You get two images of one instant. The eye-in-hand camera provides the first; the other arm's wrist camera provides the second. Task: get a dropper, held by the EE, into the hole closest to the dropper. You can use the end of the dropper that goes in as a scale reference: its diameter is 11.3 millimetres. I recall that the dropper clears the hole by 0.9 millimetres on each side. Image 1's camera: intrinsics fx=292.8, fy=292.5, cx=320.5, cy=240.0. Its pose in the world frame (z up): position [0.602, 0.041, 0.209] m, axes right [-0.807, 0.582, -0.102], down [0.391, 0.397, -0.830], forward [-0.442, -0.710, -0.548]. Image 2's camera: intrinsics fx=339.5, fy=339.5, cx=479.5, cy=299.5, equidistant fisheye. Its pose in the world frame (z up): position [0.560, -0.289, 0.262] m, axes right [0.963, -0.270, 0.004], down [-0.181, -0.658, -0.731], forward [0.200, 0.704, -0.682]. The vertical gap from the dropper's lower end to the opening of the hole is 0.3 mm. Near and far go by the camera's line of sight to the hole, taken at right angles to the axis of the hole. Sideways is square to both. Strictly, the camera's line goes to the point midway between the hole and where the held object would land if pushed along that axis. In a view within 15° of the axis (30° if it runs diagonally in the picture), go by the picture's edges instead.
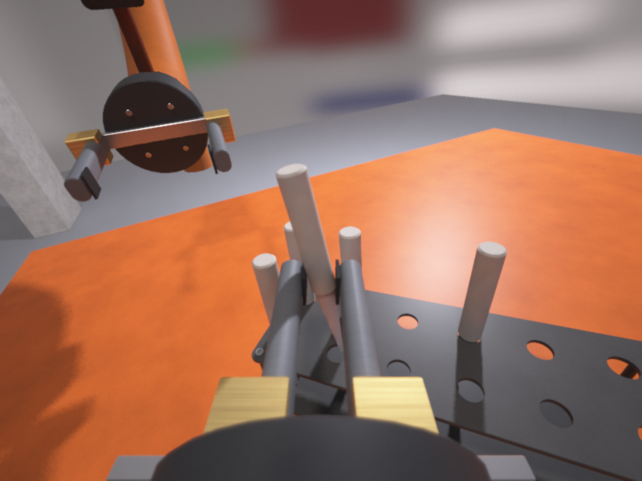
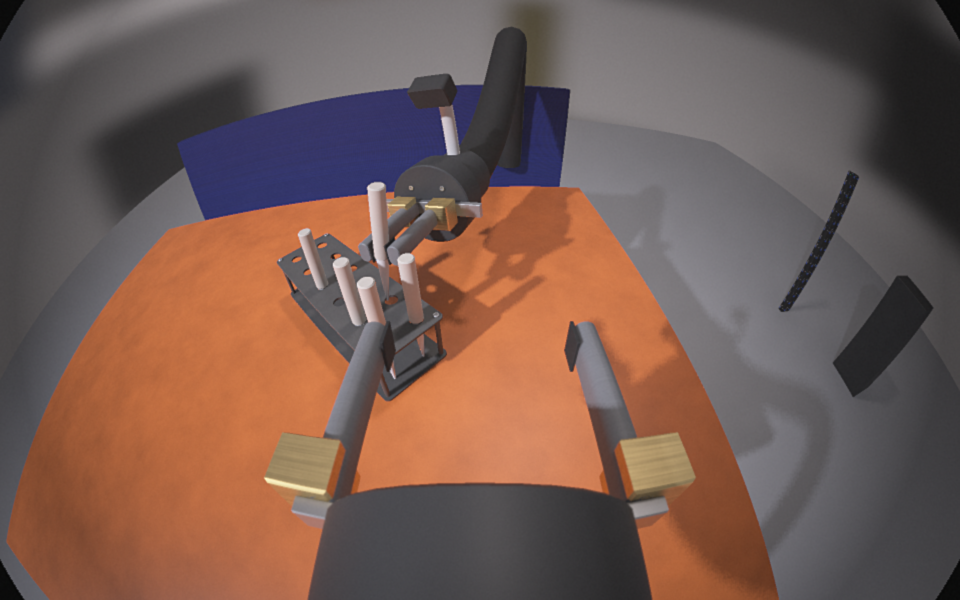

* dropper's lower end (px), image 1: (341,350)
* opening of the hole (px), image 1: (337,352)
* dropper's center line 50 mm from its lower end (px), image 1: (324,289)
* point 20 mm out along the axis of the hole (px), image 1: (334,331)
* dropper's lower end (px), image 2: (387,299)
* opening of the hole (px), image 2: (391,299)
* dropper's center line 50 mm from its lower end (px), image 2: (382,257)
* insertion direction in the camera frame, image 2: [0.00, 0.73, 0.68]
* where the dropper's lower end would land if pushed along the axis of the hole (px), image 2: (387,300)
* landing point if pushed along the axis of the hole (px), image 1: (341,350)
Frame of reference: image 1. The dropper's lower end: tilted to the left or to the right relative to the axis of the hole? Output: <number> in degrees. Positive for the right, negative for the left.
7
